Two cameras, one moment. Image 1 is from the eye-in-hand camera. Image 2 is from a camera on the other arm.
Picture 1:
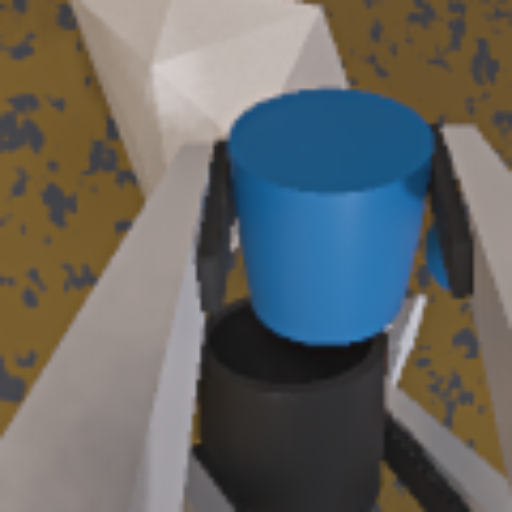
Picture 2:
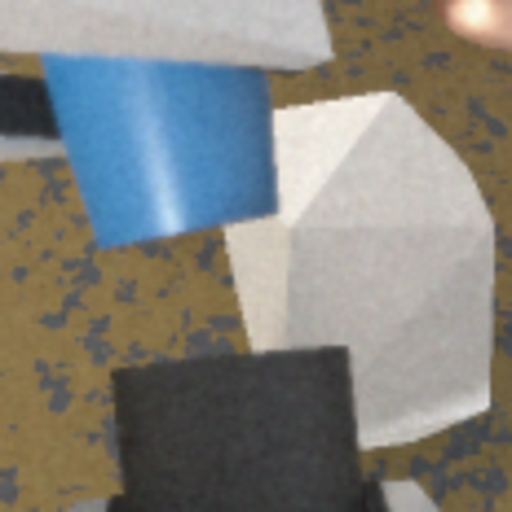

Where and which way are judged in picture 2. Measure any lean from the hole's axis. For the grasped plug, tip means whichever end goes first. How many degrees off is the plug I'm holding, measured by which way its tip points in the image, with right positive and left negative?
5°

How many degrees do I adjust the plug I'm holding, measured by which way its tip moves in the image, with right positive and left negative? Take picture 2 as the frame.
-5°

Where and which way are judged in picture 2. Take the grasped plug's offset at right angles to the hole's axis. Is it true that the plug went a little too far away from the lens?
No

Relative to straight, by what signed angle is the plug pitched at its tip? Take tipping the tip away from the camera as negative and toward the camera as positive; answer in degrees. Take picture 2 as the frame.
-8°

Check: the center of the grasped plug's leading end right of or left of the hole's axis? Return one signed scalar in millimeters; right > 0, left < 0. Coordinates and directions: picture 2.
-2.8
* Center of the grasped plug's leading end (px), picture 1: (327, 293)
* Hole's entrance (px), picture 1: (291, 338)
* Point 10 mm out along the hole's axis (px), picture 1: (290, 275)
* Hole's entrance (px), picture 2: (229, 358)
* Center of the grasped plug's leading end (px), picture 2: (190, 231)
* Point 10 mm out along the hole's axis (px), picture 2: (220, 271)
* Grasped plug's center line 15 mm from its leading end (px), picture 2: (161, 92)
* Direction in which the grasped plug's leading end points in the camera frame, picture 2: [0.20, 0.97, 0.11]
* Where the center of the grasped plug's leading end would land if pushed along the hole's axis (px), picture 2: (203, 358)
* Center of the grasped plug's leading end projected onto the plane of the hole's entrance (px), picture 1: (326, 380)

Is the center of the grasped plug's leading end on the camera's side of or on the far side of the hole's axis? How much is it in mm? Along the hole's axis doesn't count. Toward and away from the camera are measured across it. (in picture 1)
Camera's side, 10.6 mm

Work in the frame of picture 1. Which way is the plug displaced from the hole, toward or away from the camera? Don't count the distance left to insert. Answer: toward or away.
toward

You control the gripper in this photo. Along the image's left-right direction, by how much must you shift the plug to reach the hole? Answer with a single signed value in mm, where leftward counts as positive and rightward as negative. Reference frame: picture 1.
+4.7 mm
